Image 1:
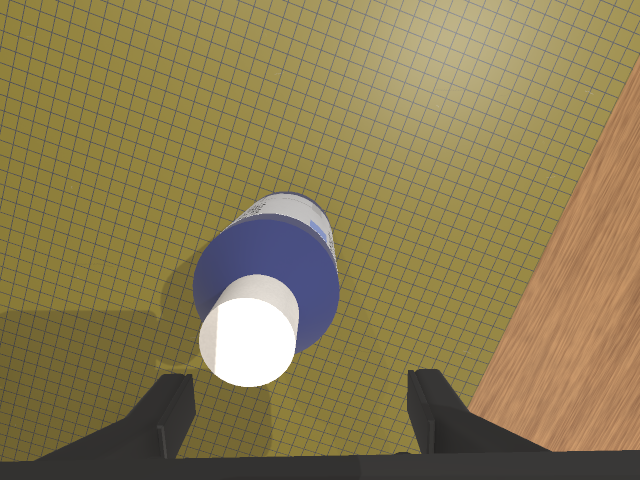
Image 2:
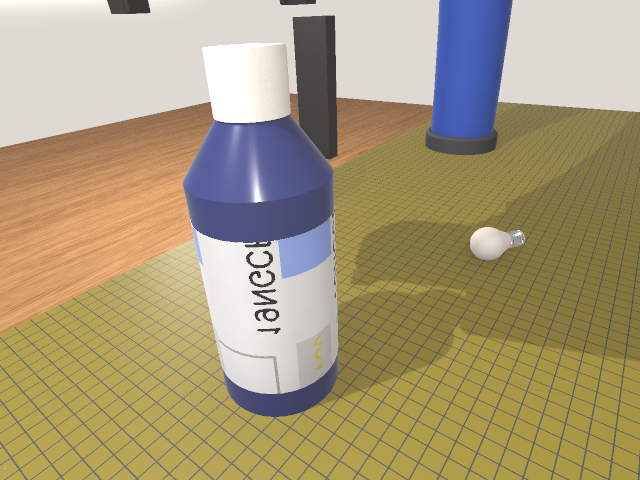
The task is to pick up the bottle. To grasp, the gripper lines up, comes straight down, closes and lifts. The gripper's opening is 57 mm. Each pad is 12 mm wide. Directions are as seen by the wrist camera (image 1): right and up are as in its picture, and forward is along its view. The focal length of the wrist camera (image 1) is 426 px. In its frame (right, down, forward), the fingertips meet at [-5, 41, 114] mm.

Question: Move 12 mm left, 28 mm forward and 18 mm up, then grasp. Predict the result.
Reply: It's held firmly, and lifts cleanly.

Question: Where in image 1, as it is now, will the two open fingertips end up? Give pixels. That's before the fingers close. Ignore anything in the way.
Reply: [182, 309] and [353, 306]

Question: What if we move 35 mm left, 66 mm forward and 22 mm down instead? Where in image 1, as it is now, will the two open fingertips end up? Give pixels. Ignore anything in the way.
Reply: [157, 389] and [291, 386]
